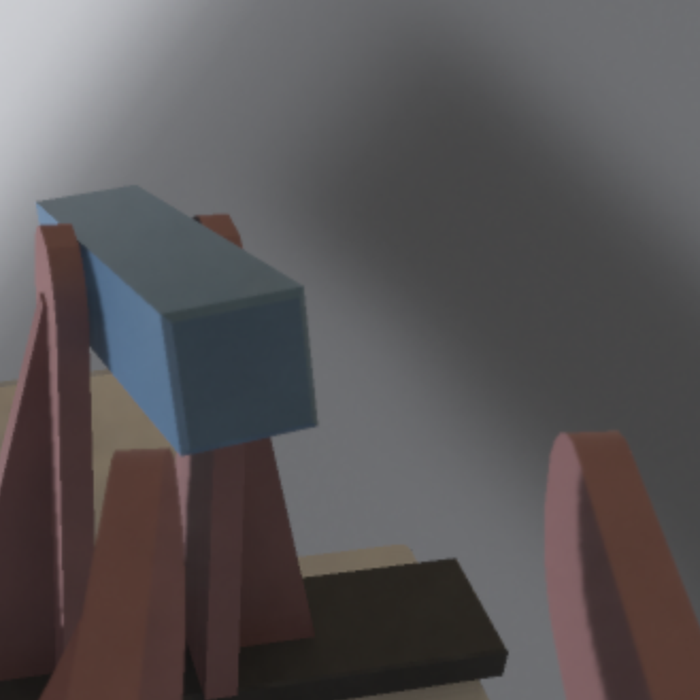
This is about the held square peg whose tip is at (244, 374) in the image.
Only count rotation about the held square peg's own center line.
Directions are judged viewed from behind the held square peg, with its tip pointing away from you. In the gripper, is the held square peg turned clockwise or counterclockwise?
clockwise

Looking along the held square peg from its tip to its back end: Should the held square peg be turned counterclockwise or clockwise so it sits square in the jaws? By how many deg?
clockwise, 6 deg

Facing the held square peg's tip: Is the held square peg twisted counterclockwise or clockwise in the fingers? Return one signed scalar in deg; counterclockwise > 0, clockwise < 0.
+6
